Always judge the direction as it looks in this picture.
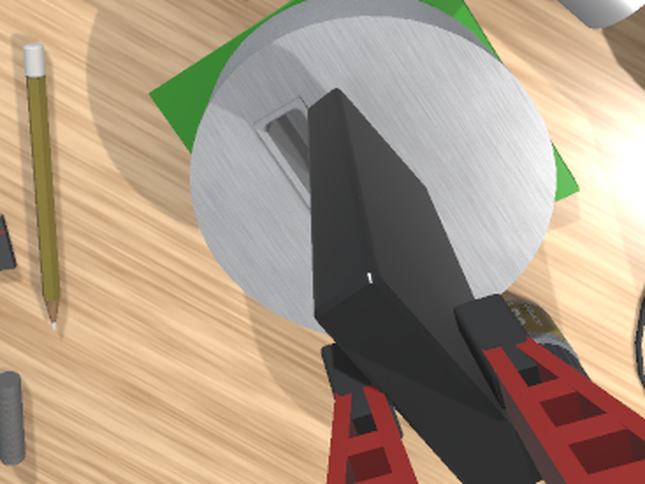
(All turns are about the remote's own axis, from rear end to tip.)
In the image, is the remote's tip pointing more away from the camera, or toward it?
Away
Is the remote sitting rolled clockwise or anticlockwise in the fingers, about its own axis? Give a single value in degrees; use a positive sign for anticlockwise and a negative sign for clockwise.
21
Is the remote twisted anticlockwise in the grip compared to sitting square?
Yes
